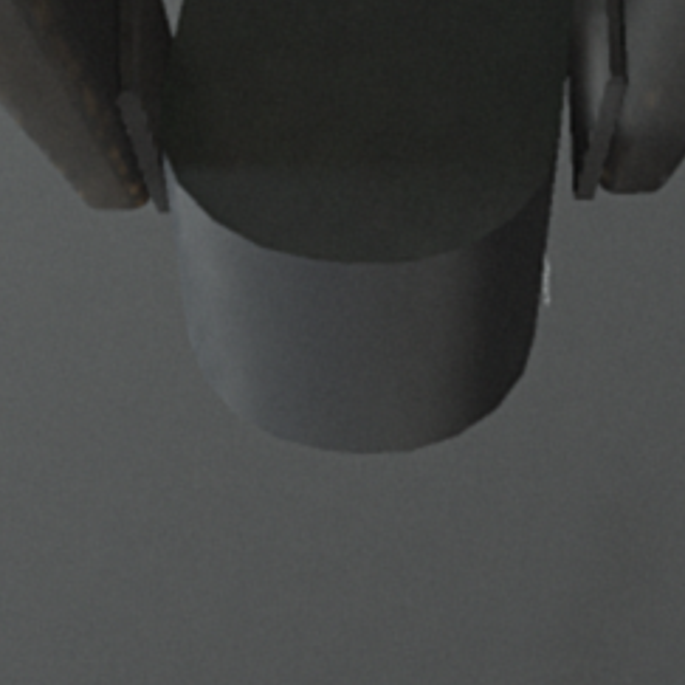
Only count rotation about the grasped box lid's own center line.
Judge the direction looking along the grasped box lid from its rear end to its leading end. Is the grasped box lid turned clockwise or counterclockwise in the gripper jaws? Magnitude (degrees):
clockwise, 8°

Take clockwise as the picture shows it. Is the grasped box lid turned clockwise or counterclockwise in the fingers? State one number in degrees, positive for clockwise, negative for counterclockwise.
8

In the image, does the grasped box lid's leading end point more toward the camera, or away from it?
away

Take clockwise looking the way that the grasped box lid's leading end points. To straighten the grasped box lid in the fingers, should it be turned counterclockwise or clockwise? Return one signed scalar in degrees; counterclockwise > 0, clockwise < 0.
8

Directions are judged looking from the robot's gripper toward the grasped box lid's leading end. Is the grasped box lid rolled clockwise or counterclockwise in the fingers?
clockwise
